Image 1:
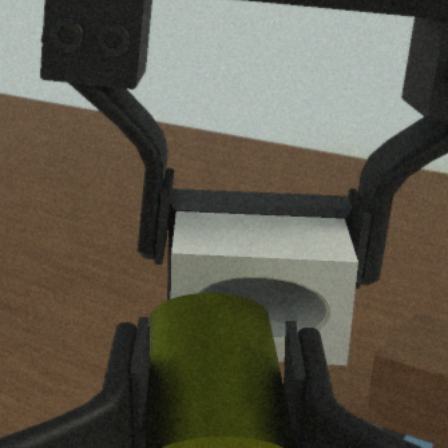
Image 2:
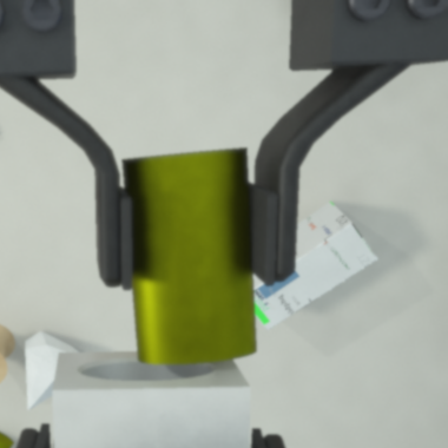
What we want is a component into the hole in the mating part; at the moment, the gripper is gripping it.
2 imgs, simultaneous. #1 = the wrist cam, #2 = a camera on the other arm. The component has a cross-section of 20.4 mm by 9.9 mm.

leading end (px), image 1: (209, 317)

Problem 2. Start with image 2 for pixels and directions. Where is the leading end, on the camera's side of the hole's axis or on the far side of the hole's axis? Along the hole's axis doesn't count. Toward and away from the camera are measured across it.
far side

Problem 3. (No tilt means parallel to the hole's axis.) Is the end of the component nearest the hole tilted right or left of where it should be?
right
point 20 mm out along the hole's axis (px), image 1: (266, 385)
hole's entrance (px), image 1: (260, 310)

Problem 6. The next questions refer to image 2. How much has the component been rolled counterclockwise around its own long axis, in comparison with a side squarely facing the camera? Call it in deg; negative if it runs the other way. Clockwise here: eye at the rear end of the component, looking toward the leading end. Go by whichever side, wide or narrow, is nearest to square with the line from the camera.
9
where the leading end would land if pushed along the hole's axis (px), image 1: (209, 311)
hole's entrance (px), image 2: (146, 368)

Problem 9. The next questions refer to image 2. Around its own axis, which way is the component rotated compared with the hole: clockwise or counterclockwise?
counterclockwise
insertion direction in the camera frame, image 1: [0.09, -0.34, 0.93]
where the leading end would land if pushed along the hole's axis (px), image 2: (197, 365)
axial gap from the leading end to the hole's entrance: 1.9 mm
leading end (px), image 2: (197, 355)
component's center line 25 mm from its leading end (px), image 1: (218, 419)
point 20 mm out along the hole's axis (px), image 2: (144, 252)
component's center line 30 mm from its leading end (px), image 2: (185, 178)
